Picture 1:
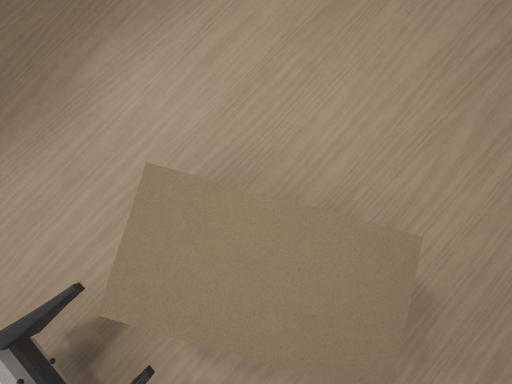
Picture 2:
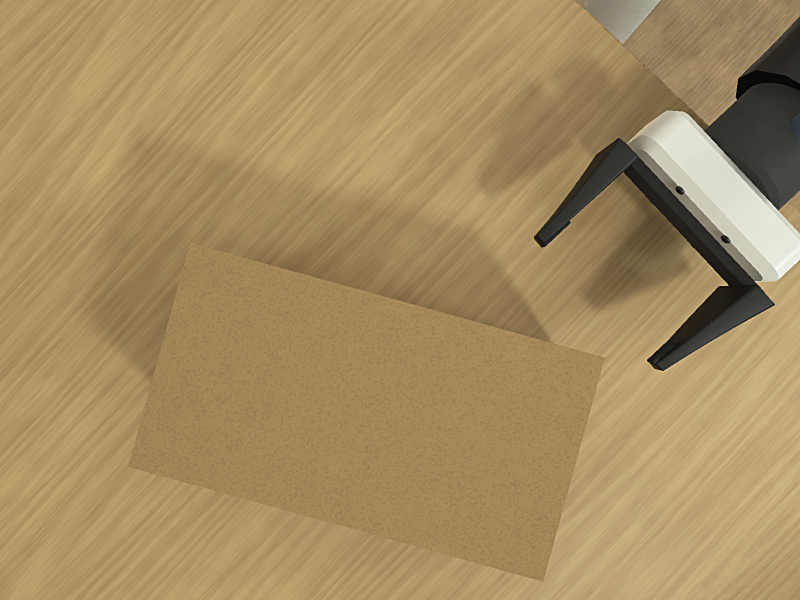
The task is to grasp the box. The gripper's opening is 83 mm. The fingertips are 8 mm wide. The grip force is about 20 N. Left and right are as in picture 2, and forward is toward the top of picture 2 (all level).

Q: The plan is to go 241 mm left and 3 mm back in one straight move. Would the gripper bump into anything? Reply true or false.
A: true
